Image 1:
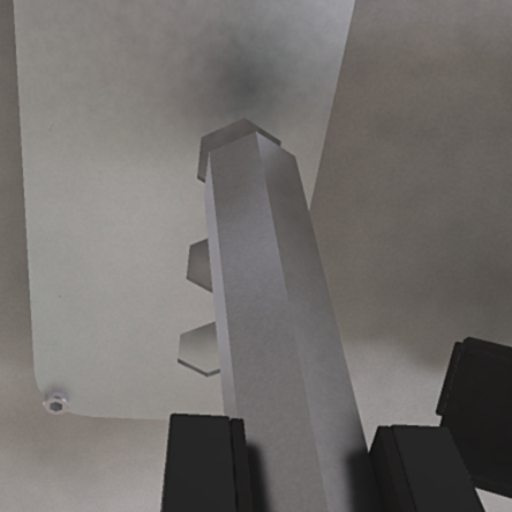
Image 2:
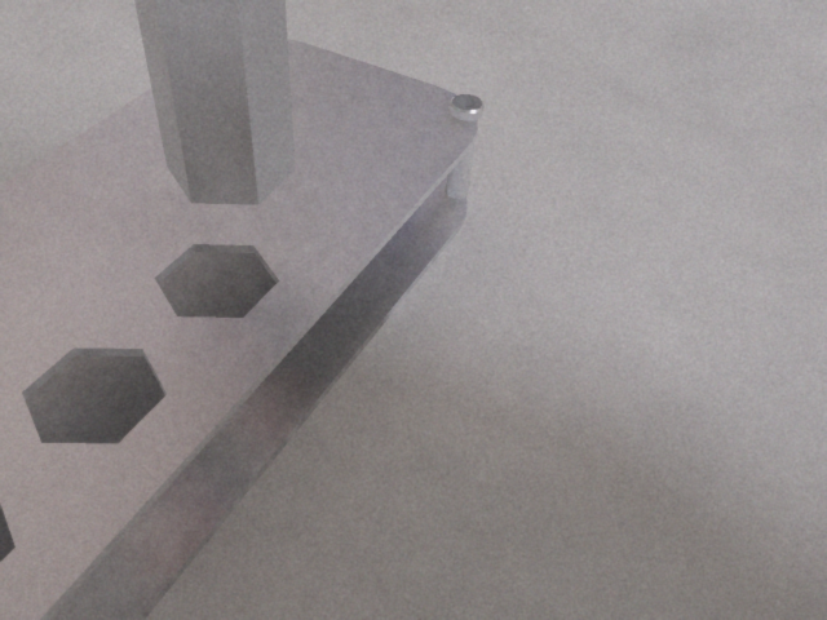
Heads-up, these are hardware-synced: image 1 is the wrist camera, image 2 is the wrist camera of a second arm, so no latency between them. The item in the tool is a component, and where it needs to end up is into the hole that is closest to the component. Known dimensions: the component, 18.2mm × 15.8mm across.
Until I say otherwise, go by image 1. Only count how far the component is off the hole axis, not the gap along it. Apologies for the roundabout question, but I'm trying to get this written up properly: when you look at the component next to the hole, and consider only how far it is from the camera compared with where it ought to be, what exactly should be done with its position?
Move it farther from the camera
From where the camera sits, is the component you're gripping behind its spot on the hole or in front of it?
In front
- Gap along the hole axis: 16.8 mm
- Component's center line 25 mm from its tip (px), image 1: (262, 261)
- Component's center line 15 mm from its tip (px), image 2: (219, 76)
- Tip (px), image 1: (248, 175)
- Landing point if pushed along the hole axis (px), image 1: (241, 132)
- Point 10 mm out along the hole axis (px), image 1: (242, 185)
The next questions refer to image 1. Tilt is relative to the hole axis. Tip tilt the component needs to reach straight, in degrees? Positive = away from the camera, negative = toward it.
+2.9°
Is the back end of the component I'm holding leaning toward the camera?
No.
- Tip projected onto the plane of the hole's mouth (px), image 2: (240, 256)
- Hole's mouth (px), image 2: (217, 279)
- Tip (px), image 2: (231, 168)
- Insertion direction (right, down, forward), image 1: [0.00, -0.67, 0.74]
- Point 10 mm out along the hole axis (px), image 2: (210, 228)
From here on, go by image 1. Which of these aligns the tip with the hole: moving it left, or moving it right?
Left
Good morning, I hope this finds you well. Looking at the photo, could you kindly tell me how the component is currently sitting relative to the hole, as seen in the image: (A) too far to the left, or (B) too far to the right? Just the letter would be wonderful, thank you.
B
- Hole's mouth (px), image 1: (238, 160)
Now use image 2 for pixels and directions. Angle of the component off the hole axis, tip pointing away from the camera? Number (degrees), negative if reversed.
2.7
